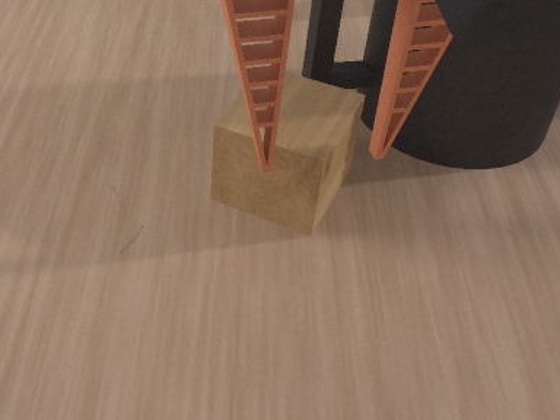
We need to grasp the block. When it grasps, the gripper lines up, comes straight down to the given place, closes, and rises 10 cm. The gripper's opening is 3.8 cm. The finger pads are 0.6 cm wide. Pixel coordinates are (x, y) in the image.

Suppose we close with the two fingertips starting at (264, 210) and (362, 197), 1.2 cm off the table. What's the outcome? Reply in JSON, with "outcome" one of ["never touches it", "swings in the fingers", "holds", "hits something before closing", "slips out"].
{"outcome": "slips out"}
